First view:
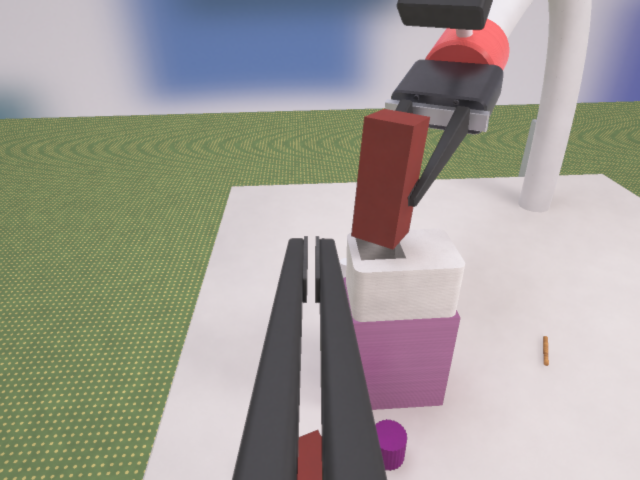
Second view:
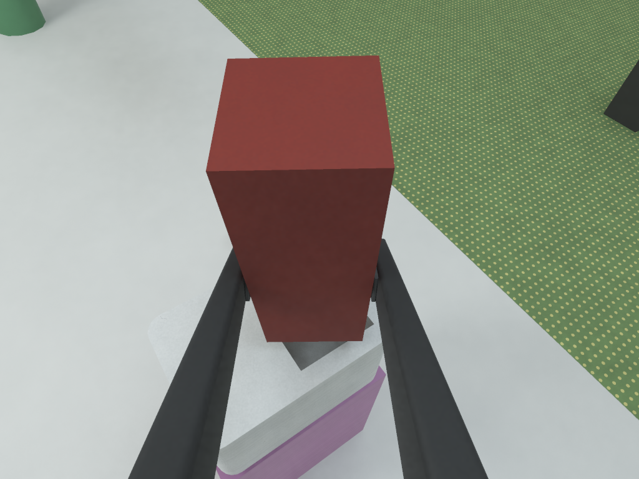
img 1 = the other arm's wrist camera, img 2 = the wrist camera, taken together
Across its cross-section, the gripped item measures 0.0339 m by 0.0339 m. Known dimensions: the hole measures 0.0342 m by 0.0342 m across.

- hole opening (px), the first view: (379, 247)
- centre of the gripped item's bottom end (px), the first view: (380, 234)
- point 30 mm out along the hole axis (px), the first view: (381, 212)
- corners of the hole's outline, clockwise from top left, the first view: (354, 236), (396, 235), (406, 258), (360, 260)
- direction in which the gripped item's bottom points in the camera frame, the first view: [-0.06, 0.87, 0.48]
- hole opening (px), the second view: (314, 312)
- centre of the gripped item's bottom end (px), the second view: (314, 298)
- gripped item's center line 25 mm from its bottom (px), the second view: (312, 264)
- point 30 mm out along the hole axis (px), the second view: (315, 271)
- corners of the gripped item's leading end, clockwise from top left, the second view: (272, 260), (357, 258), (362, 341), (266, 342)
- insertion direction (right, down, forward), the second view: [-0.03, 0.61, 0.79]
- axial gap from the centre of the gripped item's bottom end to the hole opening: 11.8 mm
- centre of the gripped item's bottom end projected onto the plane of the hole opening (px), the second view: (314, 313)
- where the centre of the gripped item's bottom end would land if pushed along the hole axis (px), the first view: (379, 247)
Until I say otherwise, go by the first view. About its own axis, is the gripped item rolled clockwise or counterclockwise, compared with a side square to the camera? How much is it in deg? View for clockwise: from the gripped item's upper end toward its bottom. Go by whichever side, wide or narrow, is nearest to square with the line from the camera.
19 degrees clockwise
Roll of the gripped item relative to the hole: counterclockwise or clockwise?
clockwise
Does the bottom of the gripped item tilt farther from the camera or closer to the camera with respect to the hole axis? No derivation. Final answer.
closer
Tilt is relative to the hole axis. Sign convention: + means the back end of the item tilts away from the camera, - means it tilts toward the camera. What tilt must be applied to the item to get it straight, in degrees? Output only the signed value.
-3
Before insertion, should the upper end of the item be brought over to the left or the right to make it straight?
left
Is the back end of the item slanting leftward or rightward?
It slants rightward.
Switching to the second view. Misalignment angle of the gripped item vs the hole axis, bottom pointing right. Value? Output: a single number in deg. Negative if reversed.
+3
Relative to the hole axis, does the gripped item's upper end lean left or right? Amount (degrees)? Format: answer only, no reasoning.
3 degrees left
